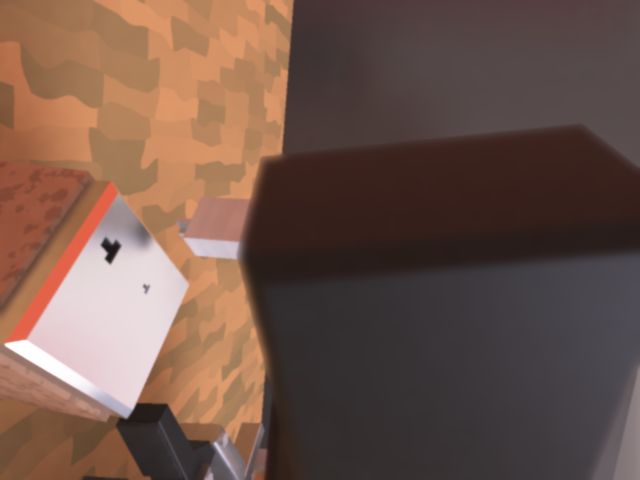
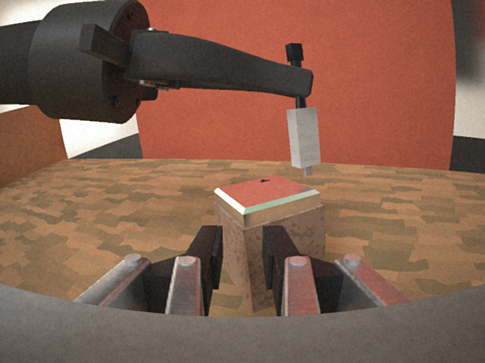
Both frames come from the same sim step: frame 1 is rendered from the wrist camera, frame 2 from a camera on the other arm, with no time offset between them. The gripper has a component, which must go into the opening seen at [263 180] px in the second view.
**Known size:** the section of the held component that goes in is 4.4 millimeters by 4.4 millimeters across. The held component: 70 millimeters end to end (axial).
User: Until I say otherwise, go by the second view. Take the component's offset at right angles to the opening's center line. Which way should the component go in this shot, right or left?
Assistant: It should go left.
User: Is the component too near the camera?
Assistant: Yes
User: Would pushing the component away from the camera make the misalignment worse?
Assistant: No
